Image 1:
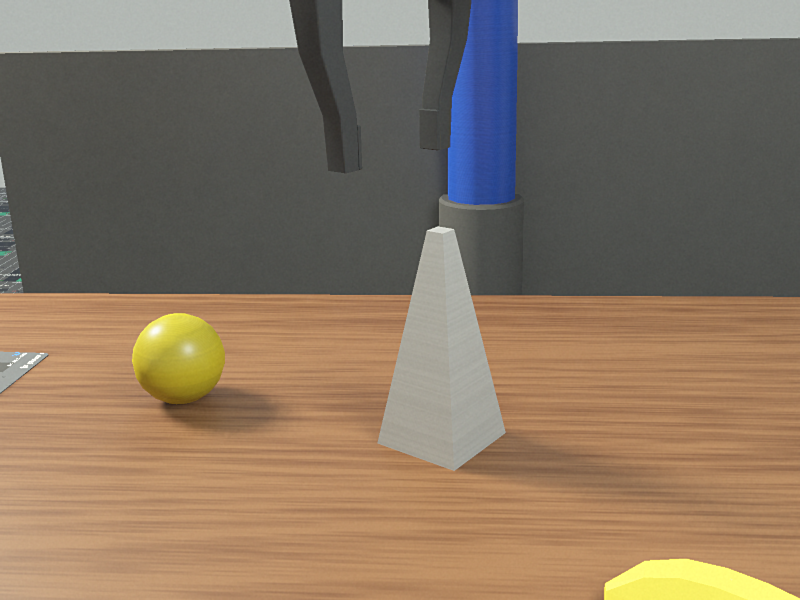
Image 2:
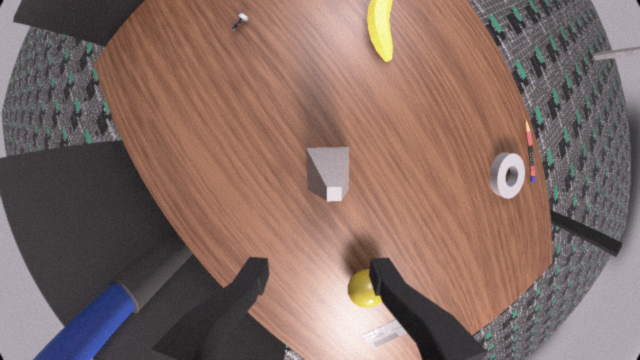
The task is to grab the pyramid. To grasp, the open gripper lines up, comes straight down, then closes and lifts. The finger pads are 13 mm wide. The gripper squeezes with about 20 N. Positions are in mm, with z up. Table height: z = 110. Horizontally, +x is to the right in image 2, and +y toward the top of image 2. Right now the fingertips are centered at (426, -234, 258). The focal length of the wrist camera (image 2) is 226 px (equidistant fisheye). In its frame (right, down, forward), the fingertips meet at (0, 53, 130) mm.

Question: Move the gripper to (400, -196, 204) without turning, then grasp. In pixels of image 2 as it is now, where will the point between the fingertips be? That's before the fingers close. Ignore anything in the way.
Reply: (285, 187)

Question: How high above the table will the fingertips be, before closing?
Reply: 94 mm

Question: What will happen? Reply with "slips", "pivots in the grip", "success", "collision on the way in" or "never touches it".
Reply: collision on the way in

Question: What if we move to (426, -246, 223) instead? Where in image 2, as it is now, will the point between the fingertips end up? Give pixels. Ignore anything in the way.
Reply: (318, 255)

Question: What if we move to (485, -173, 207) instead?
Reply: (395, 158)

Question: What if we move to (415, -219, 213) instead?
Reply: (304, 219)

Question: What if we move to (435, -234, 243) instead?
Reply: (332, 255)

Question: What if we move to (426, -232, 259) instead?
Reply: (319, 265)

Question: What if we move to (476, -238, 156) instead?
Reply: (367, 215)

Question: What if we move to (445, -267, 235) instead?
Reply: (344, 285)

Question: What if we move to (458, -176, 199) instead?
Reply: (360, 161)
